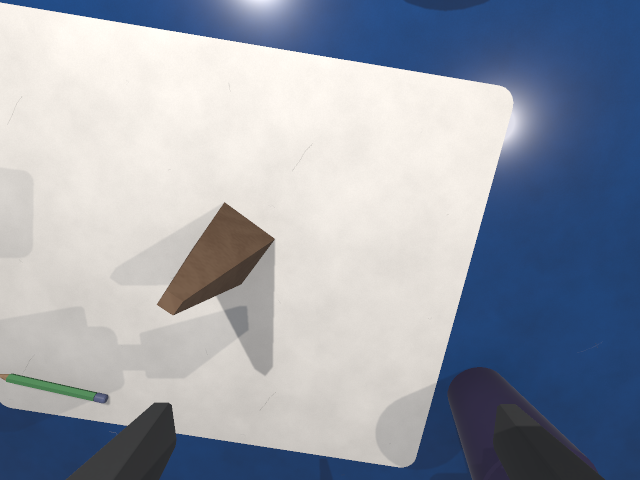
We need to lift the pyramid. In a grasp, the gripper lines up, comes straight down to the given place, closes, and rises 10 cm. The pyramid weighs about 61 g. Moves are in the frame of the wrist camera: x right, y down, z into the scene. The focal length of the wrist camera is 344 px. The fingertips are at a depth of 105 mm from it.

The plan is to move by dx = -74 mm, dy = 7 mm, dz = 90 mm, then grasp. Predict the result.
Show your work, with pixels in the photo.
Open fingertips: [111, 351] and [282, 351]
Their height above the table: 87 mm
Way in: clear.
Between the pads: nothing. They close 20 mm to the side of it.
Answer: The fingers miss it, and close on air.
